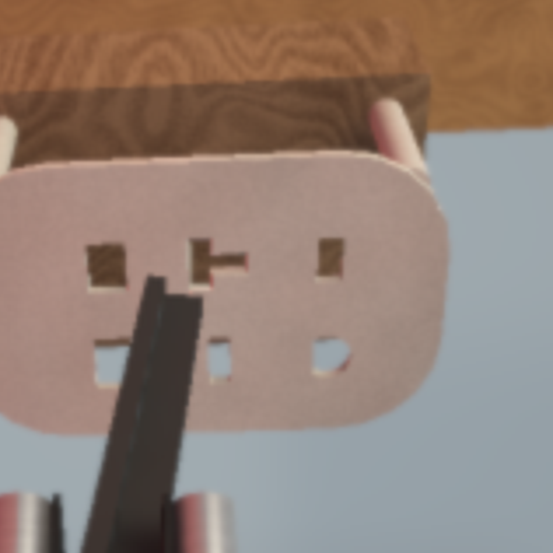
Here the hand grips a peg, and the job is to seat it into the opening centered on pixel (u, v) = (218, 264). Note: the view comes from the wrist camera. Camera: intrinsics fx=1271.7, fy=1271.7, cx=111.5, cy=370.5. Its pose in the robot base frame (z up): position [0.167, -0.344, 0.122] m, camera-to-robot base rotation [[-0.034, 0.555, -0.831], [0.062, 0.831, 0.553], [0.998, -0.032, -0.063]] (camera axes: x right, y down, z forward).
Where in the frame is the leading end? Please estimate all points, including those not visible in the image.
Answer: (174, 302)
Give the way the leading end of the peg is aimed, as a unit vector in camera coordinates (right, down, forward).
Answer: [0.14, -0.55, 0.82]
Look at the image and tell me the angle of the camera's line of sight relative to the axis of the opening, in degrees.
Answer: 29.0
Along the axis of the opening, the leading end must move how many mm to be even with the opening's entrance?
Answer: 13.9 mm
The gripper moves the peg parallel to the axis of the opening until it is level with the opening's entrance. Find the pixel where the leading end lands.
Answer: (174, 250)
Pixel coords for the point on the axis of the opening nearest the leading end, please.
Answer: (221, 317)
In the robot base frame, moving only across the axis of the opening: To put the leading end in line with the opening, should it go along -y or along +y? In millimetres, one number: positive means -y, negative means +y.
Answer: -2.5
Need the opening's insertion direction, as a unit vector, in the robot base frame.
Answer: [-1.00, 0.00, 0.00]
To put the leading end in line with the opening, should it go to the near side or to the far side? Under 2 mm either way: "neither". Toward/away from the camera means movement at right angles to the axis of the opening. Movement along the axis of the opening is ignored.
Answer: Far side
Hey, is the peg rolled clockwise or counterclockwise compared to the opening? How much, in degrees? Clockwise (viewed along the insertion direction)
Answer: 3.5° clockwise
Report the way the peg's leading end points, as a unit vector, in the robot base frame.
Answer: [-0.99, 0.00, 0.11]
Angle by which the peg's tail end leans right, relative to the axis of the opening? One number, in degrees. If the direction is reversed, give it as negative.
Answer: -6.1
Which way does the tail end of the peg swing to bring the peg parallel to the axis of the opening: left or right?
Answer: Right
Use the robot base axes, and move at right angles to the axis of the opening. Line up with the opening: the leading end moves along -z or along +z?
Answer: +z
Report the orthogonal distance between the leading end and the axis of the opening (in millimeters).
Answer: 6.4
